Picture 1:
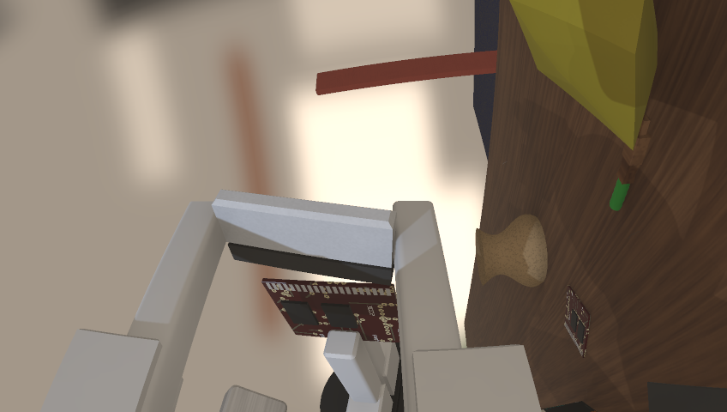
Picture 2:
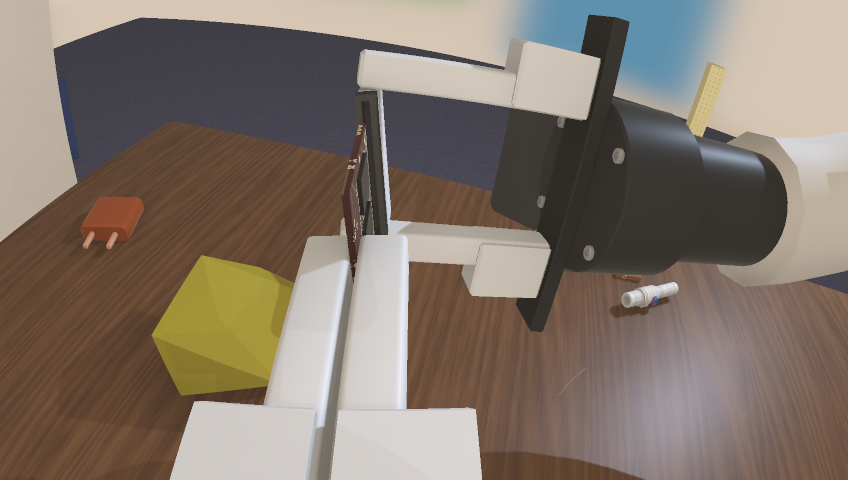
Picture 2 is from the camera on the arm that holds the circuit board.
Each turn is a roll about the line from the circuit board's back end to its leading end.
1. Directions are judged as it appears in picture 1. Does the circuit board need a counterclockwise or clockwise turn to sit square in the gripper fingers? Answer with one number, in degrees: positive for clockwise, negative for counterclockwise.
0
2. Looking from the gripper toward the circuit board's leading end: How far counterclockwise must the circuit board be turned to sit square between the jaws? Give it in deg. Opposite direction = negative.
0
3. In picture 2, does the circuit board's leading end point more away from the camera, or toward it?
Away
